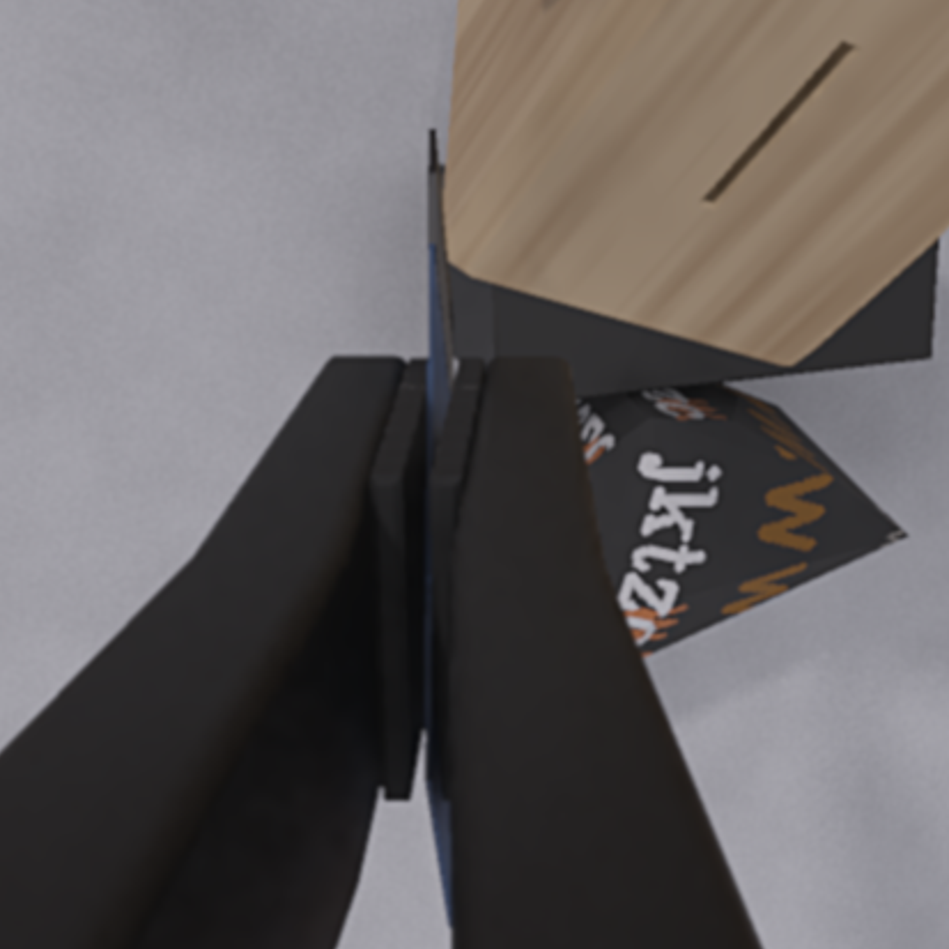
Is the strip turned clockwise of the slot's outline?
No.

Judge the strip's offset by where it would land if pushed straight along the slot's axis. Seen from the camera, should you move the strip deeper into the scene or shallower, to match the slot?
Shallower

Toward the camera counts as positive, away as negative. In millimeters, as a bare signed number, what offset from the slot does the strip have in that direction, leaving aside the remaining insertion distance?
-4

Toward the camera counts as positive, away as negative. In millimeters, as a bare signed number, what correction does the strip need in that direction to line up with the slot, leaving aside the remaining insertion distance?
4

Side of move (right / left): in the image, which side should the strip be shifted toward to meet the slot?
Right

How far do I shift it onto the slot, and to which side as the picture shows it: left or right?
22 mm to the right

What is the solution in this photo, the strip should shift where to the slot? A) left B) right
B

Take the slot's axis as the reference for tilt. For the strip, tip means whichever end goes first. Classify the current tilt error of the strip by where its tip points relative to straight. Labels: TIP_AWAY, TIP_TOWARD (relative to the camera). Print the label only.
TIP_AWAY

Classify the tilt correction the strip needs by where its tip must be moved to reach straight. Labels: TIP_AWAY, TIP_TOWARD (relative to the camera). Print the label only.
TIP_TOWARD

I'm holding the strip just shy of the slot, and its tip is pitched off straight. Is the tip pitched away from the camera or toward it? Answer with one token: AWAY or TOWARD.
AWAY

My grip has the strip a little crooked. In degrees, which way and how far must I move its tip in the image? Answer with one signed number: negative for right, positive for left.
-4°

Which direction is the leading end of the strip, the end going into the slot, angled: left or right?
left
